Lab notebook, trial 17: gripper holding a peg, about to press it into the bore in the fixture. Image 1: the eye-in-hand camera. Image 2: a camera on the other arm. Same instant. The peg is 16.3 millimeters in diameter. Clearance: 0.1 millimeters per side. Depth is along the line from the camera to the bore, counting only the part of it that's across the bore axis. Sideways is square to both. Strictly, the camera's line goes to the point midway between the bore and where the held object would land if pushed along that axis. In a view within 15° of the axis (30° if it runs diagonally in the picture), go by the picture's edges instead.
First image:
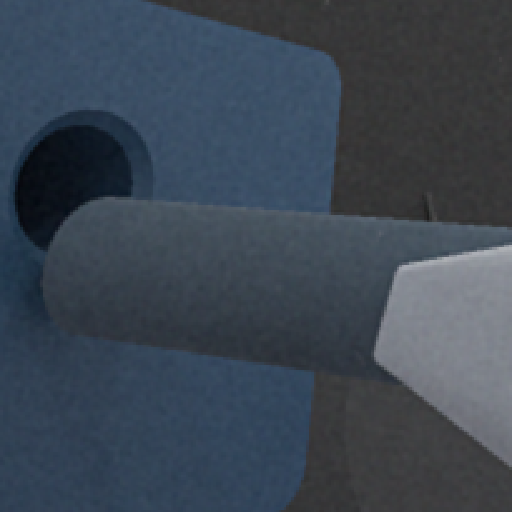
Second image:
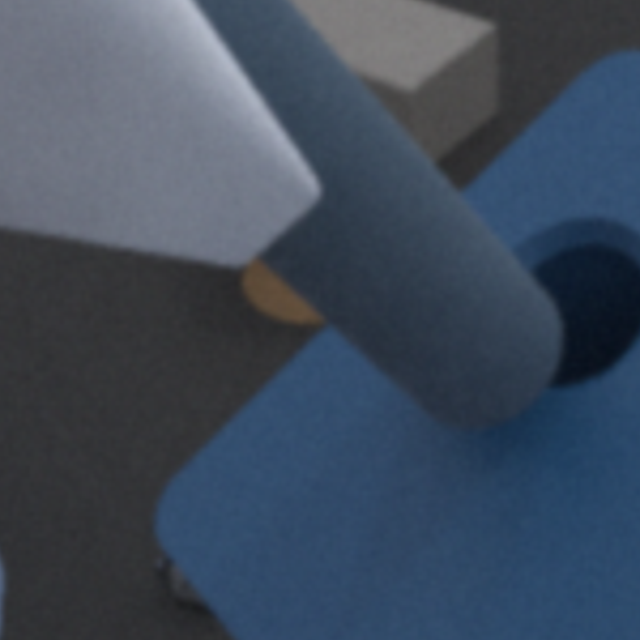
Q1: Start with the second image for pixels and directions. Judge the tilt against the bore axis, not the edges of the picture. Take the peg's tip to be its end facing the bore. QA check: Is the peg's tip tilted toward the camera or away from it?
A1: The tip is tilted 7° away from the camera.
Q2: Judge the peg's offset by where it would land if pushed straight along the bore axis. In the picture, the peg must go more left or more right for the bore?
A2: More right
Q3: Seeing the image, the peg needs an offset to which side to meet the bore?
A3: The right
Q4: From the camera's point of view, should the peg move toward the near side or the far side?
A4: Toward the far side.
